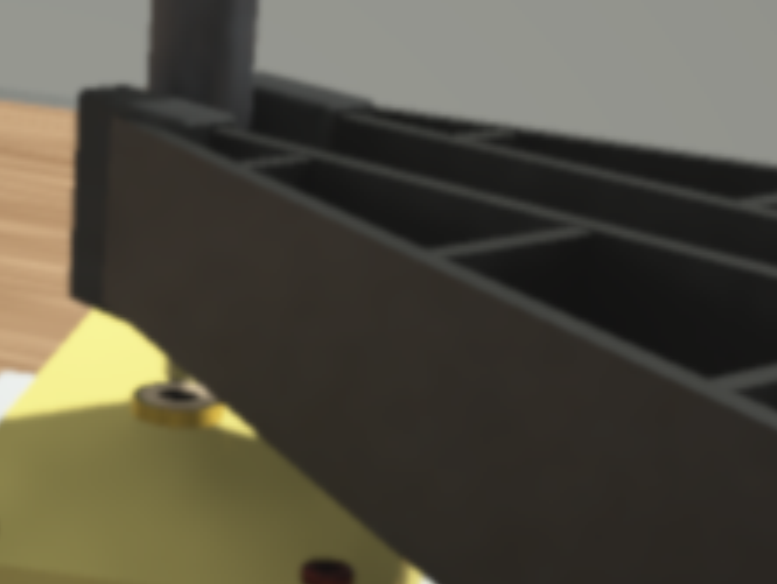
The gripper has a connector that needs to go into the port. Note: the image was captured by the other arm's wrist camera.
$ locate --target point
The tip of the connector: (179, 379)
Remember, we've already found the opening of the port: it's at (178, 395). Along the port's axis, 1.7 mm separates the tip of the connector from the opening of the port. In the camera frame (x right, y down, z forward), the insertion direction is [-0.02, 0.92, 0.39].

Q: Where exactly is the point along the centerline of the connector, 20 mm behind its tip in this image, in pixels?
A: (193, 181)

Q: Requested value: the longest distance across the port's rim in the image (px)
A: 42

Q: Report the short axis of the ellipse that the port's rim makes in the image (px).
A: 13

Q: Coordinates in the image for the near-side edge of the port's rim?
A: (177, 402)

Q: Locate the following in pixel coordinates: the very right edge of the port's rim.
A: (199, 396)

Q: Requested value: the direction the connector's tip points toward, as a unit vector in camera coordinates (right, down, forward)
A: [-0.02, 0.92, 0.39]

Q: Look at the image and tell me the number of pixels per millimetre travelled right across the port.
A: 10.1

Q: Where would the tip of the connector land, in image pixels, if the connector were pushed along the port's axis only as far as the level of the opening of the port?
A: (178, 395)

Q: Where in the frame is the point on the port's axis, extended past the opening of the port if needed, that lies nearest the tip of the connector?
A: (179, 379)

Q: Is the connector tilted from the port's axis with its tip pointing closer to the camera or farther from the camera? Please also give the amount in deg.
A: 0°

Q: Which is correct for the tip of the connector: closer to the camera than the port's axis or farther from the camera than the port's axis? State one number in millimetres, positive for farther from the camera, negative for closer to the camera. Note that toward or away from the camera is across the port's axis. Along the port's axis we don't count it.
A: -0.1
